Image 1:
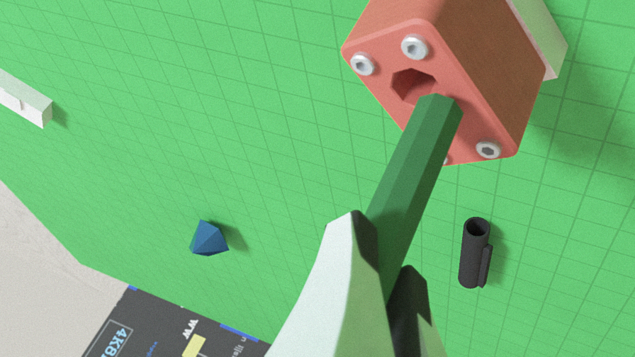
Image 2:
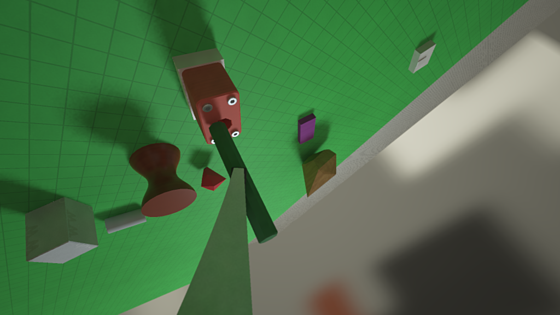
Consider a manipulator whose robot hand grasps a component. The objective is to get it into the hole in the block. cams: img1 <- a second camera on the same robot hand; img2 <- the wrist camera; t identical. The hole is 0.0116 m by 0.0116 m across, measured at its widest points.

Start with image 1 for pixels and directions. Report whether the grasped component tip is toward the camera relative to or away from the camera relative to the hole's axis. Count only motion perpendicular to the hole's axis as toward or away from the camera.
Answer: Toward

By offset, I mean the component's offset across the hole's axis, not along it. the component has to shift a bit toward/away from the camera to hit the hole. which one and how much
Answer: away, 0.9 mm

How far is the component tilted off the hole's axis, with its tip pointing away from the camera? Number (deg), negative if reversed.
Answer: +1

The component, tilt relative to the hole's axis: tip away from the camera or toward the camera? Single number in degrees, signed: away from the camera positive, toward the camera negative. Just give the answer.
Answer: +1
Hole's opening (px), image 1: (416, 90)
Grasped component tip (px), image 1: (440, 108)
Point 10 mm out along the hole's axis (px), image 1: (400, 122)
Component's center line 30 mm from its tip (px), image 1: (392, 218)
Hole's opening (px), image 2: (223, 125)
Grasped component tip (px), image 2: (216, 126)
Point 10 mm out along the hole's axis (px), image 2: (229, 136)
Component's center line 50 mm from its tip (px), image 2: (248, 195)
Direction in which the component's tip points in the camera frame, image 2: [-0.46, -0.79, 0.42]
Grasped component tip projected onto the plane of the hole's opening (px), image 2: (215, 123)
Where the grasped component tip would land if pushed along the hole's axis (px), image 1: (444, 99)
